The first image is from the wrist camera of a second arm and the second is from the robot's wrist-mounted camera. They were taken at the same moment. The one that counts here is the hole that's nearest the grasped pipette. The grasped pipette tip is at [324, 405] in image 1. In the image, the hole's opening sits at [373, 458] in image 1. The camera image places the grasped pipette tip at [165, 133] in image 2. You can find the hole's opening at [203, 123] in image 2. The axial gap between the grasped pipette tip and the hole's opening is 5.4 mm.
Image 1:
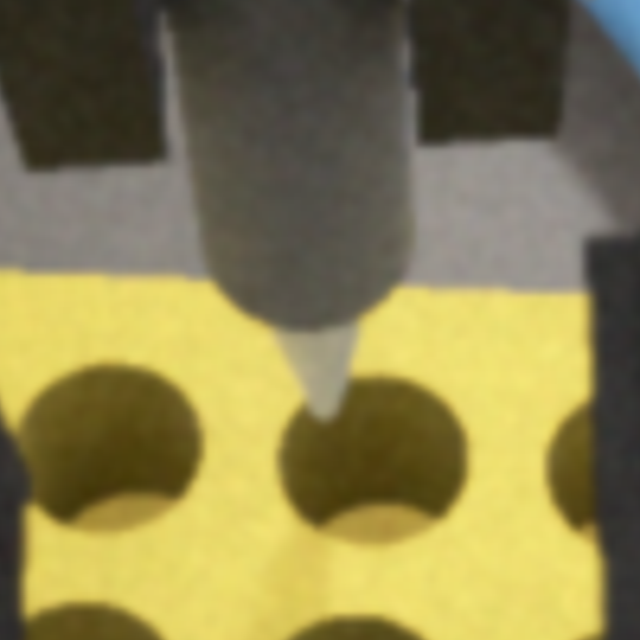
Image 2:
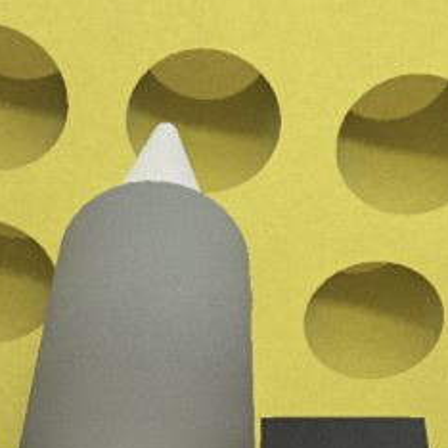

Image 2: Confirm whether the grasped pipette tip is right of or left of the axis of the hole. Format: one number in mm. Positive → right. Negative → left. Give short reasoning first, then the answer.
Leading end at [165, 133], hole at [203, 123]
Gap along the axis ≈ 5.4 mm
Pushed straight in, it lands at [167, 107]
Its miss has a component of 36.5 px left
Scale that way ≈ 11.49 px/mm
Offset = 36.5 / 11.49 = 3.2 mm
So: -3.2
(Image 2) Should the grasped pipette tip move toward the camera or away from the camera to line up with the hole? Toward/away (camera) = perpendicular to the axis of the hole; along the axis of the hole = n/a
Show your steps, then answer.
Image 2: leading end at [165, 133], hole at [203, 123]
Image 1: leading end at [324, 405], hole at [373, 458]
Let g be the gap along the axis, d the offset away from image 2's camera, and s the offset to the right in image 2
s ≈ -3.2 mm
In image 2 it looks 1.0 mm out along the axis: 0.41 g + 0.91 d + 0.03 s = 1.0
In image 1 it looks 3.8 mm out along the axis: 0.46 g - 0.88 d - 0.08 s = 3.8
Solving: g = 5.4 mm, d = -1.2 mm
So: Away
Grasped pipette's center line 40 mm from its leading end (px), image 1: [292, 75]
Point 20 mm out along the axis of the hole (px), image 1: [362, 314]
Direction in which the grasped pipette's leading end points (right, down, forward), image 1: [0.01, 0.49, 0.87]
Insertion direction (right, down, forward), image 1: [0.01, 0.49, 0.87]
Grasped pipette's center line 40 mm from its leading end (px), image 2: [140, 423]
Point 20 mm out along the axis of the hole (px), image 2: [199, 235]
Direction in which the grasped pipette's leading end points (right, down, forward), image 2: [0.00, -0.59, 0.81]
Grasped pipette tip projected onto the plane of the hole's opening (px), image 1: [328, 442]
